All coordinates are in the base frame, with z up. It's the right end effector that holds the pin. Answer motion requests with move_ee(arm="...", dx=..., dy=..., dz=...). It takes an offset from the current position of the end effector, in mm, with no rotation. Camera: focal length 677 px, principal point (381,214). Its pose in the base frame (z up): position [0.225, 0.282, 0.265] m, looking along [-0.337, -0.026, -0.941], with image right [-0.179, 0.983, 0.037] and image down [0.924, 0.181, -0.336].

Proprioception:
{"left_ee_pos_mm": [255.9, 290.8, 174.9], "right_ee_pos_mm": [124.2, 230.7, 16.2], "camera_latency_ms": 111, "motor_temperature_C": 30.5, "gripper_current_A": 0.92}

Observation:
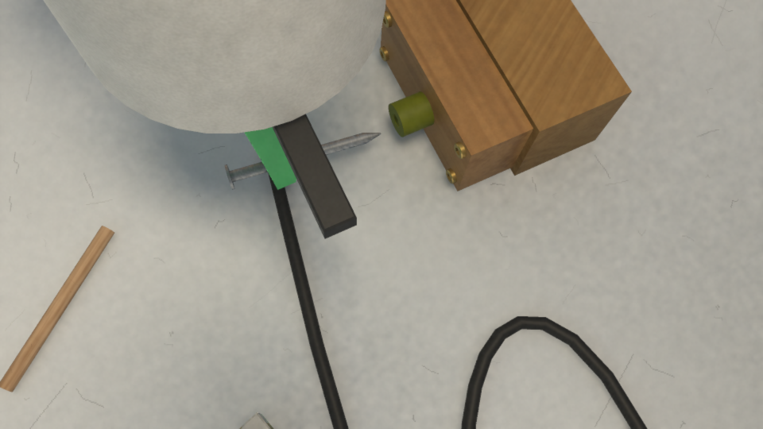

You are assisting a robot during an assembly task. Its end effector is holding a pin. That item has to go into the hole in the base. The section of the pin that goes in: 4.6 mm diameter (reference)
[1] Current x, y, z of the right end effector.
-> [124.2, 230.7, 16.2]

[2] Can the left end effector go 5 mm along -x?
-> move_ee(arm="left", dx=-5.0, dy=0.0, dz=0.0)

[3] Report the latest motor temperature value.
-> 30.5 C
